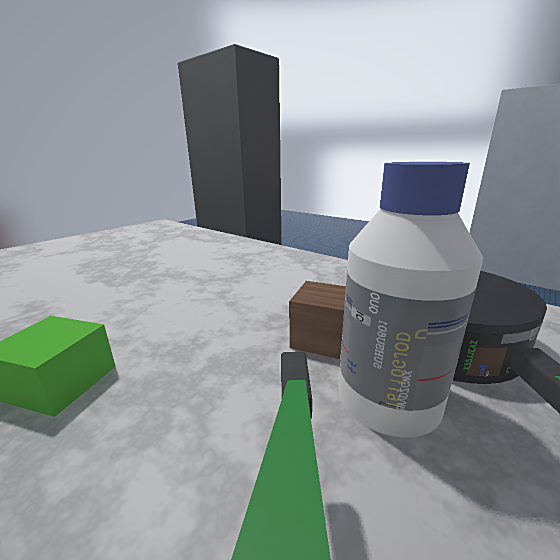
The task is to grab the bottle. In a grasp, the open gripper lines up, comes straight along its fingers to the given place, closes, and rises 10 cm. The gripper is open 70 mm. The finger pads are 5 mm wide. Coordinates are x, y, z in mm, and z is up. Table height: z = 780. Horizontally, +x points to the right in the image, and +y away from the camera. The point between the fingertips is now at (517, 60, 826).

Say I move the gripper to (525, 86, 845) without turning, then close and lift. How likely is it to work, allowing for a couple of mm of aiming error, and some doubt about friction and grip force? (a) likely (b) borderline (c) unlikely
a

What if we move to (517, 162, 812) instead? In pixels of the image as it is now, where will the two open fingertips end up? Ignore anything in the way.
(293, 281) and (398, 280)

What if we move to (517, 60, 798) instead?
(304, 422) and (490, 419)
